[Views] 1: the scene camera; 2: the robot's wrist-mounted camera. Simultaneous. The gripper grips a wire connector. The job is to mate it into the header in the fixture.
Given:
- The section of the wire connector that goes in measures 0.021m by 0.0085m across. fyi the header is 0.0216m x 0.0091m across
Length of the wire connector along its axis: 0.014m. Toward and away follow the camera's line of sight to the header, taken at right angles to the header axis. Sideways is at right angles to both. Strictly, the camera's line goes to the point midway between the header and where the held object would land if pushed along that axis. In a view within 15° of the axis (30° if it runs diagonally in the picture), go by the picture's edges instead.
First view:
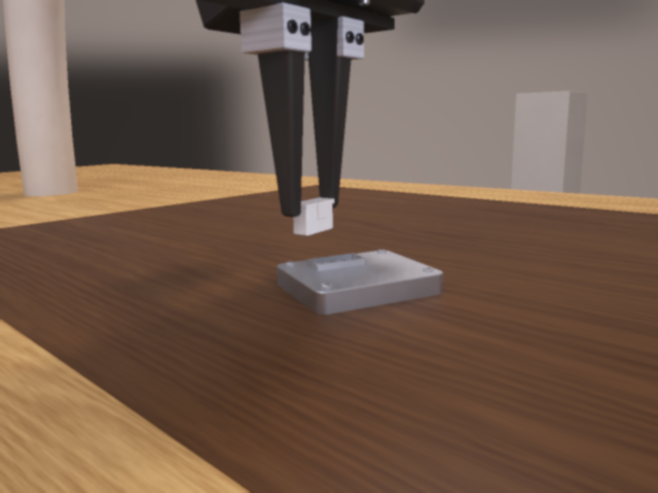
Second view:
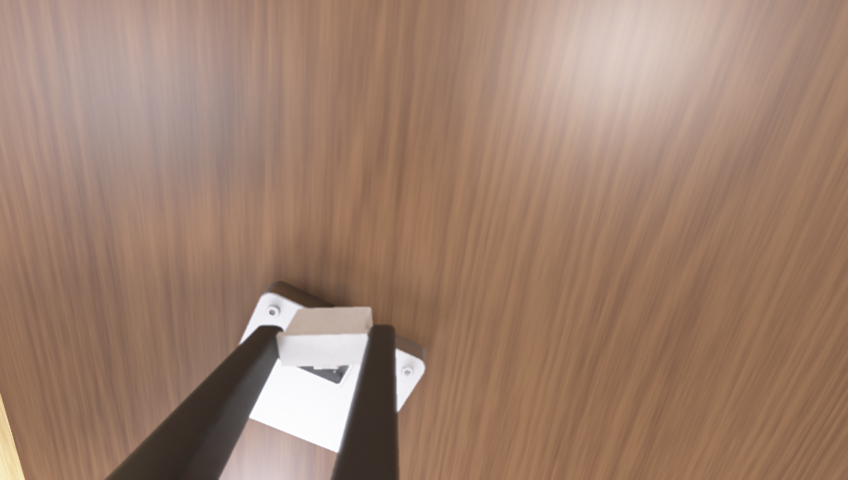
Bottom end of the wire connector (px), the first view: (313, 231)
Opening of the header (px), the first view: (336, 258)
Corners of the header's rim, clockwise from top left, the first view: (310, 259), (353, 253), (362, 257), (318, 263)
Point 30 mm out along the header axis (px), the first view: (335, 191)
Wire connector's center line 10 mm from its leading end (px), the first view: (313, 210)
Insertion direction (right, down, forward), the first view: [0.02, 0.98, 0.22]
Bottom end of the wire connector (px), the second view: (335, 320)
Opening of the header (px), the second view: (314, 362)
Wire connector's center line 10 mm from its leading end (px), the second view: (327, 340)
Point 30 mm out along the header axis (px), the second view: (283, 436)
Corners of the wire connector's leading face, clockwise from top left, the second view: (296, 308), (371, 306), (373, 332), (300, 334)
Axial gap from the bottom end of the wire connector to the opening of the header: 8.7 mm
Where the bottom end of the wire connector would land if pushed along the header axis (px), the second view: (341, 305)
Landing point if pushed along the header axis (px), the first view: (314, 248)

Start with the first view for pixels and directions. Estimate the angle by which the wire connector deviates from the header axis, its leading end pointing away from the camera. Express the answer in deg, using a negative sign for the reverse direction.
0

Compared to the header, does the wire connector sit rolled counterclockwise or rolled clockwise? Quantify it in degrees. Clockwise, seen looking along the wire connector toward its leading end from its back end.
Counterclockwise, 30°

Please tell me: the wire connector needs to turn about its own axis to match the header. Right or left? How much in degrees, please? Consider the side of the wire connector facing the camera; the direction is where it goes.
Left, 30°

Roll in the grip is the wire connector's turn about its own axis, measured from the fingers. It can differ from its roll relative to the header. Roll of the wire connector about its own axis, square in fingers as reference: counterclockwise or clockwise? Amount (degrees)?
Counterclockwise, 2°

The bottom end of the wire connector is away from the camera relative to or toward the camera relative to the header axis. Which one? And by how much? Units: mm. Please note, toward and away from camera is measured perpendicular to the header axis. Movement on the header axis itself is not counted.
Away, 20.6 mm

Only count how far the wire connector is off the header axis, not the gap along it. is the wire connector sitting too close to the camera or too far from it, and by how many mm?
too far from the camera, 20.6 mm

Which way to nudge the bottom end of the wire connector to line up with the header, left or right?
Right
